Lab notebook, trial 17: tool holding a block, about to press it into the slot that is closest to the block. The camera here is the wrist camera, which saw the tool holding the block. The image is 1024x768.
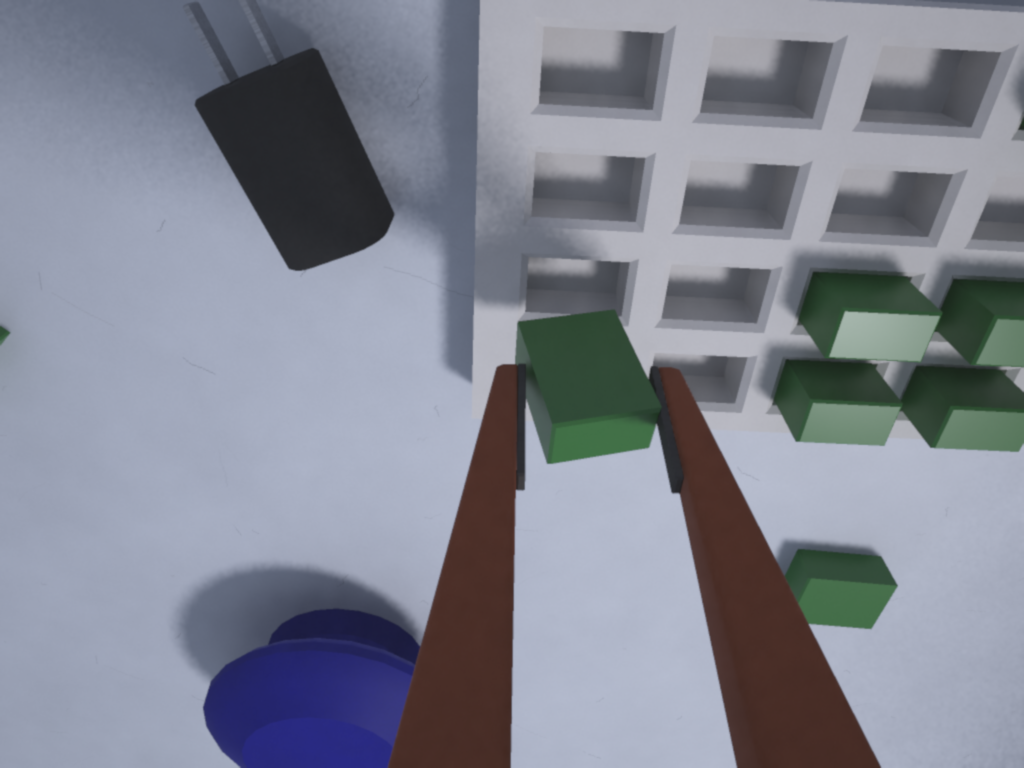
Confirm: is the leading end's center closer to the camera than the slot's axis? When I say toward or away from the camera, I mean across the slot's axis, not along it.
No
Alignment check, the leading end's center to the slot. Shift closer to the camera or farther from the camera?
Closer
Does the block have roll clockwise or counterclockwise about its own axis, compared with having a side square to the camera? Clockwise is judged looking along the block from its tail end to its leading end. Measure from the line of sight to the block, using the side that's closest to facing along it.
Clockwise
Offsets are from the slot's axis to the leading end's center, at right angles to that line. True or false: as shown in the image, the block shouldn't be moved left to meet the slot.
True
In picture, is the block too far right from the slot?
No
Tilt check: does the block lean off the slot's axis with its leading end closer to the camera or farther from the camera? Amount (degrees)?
16° closer
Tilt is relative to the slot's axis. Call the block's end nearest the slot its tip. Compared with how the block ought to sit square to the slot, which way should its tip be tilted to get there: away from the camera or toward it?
Away from the camera
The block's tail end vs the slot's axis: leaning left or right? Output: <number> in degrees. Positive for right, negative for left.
11
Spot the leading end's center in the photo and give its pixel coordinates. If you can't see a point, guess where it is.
[563, 334]
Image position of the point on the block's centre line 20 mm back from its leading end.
[585, 390]
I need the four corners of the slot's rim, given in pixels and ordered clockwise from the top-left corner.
[528, 260], [630, 265], [622, 320], [525, 315]
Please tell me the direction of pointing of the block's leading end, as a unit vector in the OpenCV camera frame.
[-0.22, -0.73, 0.65]
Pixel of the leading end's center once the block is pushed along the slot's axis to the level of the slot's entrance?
[560, 306]
